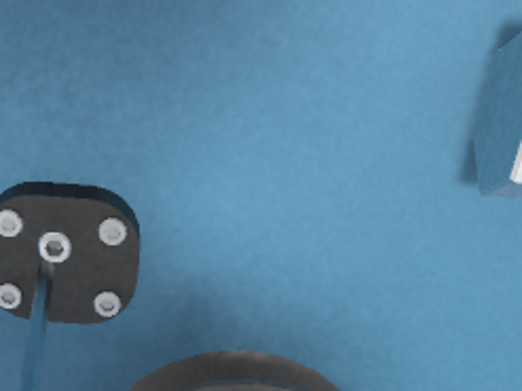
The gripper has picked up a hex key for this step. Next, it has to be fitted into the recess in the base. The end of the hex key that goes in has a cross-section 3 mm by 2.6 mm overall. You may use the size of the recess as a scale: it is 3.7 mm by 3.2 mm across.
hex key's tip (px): (46, 266)
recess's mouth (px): (54, 248)
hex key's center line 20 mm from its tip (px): (39, 313)
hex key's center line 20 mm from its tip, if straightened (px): (35, 319)
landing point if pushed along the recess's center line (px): (49, 254)
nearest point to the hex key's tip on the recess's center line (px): (51, 261)
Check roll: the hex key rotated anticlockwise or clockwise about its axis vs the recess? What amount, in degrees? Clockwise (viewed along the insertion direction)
Hard to tell from this view: probably between 18° clockwise and 15° anticlockwise. A closer look or another angle would help.
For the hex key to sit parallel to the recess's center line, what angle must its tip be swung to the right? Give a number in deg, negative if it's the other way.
2
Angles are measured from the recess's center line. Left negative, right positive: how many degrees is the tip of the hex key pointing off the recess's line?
-2°
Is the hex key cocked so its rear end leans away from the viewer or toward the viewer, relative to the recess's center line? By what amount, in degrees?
toward, 3°
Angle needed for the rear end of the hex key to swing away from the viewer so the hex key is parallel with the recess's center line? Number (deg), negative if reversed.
3
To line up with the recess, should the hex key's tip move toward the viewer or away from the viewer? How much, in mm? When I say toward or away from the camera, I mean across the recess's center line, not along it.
toward, 1.3 mm
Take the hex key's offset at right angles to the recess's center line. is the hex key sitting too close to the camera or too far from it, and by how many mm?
too far from the camera, 1.3 mm
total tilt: 4°
